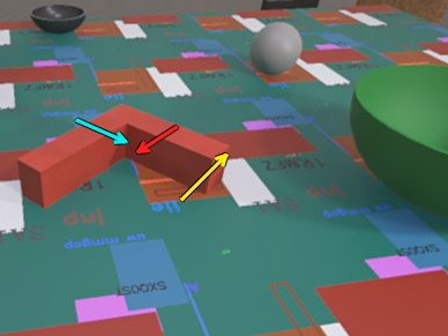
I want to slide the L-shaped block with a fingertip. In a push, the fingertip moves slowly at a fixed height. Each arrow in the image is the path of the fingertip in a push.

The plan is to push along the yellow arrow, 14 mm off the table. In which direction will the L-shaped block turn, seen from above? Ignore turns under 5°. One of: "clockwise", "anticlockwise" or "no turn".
anticlockwise
